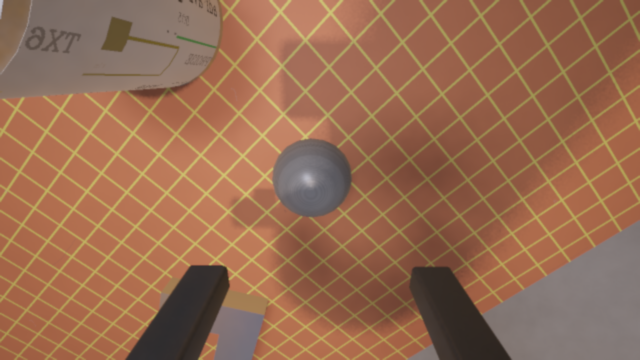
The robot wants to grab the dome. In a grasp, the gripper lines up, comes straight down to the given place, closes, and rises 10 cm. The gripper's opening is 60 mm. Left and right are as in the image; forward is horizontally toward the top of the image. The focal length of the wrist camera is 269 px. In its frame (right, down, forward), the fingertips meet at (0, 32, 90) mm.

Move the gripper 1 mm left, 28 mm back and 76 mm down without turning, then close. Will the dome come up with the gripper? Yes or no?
No

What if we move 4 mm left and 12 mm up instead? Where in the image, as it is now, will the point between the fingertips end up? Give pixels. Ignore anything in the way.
(306, 304)

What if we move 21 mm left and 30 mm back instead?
(263, 340)

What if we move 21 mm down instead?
(319, 240)

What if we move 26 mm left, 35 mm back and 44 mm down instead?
(270, 271)

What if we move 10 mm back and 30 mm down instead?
(319, 247)

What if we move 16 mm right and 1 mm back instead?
(367, 277)

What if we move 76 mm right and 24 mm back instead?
(527, 328)
